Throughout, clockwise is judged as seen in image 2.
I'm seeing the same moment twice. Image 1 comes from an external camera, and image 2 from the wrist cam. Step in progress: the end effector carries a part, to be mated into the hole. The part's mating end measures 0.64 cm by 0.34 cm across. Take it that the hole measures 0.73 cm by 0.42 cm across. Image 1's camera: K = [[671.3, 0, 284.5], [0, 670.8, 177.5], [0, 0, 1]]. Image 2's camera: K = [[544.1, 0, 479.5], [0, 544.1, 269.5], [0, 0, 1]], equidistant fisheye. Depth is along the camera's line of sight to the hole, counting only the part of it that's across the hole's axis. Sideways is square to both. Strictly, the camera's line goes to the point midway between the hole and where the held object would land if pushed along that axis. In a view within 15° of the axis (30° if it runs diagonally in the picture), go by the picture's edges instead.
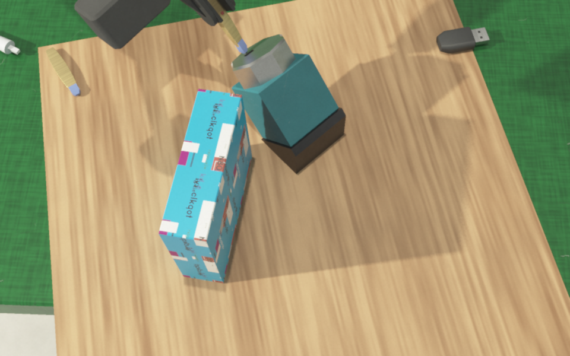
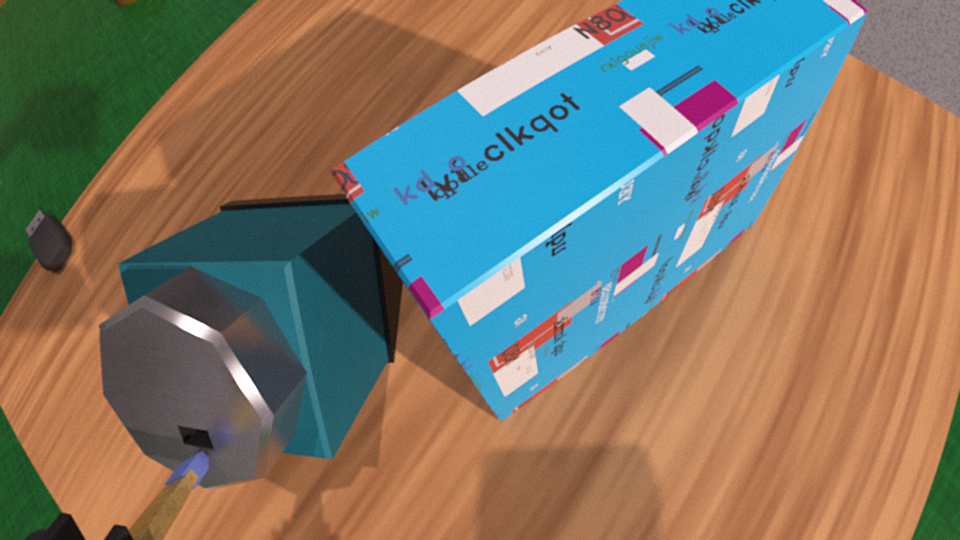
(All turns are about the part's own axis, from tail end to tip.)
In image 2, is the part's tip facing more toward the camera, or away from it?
Away
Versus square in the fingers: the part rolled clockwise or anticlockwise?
Anticlockwise
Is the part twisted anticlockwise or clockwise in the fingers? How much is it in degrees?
Anticlockwise, 30 deg
